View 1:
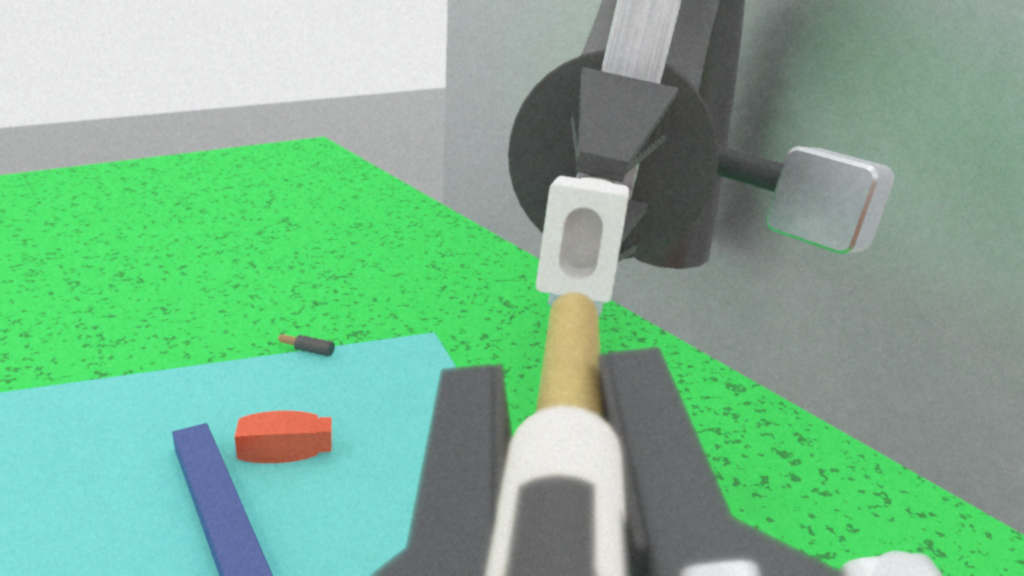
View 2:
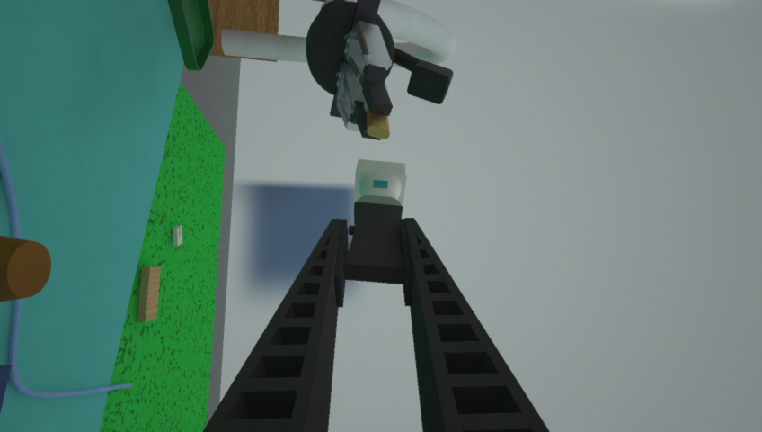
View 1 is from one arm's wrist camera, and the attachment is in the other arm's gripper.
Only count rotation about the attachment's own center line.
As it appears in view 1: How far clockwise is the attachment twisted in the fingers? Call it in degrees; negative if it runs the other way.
-4.6
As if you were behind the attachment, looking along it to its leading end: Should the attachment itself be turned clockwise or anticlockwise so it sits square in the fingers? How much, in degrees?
Anticlockwise, 4.6°
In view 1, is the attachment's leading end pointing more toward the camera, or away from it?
Toward
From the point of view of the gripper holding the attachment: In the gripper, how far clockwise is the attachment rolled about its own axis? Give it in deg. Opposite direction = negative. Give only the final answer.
4.6
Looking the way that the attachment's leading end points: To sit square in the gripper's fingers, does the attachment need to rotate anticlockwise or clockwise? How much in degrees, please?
Anticlockwise, 4.6°
